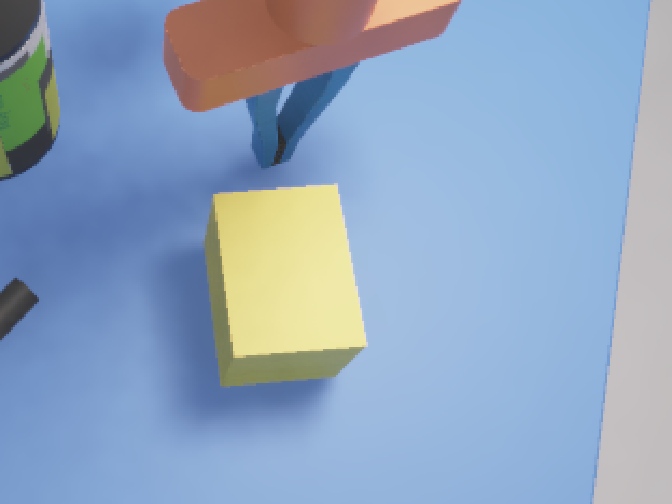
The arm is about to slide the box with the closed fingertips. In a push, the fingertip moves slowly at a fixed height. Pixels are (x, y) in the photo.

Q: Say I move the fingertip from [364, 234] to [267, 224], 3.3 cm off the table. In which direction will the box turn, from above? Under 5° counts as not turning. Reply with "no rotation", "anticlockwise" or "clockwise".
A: anticlockwise
